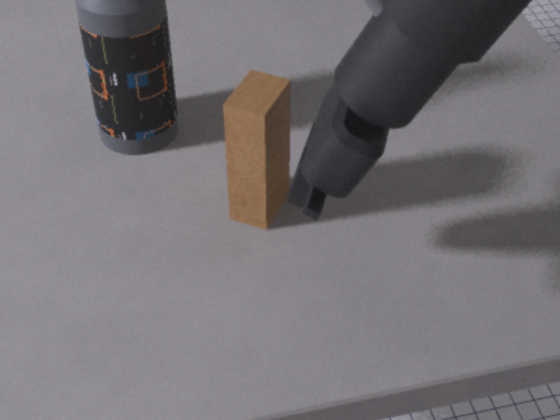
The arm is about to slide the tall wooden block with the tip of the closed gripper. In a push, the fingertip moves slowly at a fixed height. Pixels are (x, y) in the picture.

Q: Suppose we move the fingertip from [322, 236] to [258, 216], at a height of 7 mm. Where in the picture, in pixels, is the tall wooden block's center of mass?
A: [258, 152]

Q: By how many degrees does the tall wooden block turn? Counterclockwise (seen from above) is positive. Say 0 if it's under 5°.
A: -19
